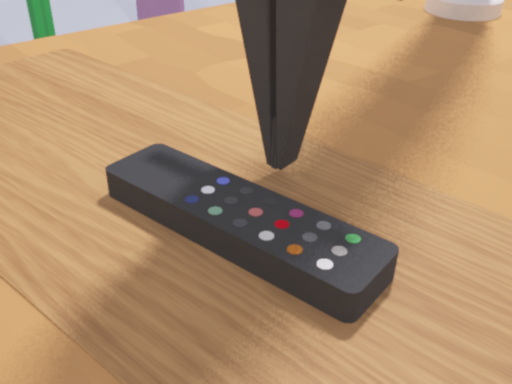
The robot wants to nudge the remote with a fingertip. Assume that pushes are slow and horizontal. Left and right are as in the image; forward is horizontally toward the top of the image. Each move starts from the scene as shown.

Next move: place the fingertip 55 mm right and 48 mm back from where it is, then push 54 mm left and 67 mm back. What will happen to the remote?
It slides, and turns clockwise by about 35° (seen from above).

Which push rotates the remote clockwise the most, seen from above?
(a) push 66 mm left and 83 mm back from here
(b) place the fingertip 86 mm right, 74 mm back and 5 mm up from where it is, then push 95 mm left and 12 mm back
(b)

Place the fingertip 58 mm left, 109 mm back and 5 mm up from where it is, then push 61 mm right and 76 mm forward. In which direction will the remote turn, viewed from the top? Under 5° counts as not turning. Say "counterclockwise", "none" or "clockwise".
counterclockwise

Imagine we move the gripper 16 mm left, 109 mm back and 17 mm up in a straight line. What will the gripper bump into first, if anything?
The remote

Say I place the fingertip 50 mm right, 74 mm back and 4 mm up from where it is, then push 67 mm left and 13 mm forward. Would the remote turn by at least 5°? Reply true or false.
true

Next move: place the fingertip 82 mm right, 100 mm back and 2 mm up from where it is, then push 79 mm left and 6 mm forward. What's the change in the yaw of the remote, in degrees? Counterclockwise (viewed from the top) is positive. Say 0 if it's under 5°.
-13

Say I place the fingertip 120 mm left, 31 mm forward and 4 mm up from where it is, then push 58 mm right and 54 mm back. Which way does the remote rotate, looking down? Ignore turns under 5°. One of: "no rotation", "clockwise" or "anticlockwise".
no rotation

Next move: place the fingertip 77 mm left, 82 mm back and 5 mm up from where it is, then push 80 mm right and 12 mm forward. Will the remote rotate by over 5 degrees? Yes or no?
Yes

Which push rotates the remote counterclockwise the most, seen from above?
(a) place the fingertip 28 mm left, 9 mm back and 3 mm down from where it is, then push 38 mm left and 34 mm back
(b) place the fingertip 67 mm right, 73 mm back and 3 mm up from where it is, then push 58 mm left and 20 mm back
(a)

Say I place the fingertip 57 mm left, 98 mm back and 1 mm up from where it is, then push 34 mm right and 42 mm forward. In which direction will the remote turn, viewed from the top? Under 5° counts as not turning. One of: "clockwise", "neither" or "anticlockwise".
neither

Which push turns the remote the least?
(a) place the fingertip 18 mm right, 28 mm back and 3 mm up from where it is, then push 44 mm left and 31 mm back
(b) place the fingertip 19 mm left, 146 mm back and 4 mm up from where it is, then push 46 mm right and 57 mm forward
(a)
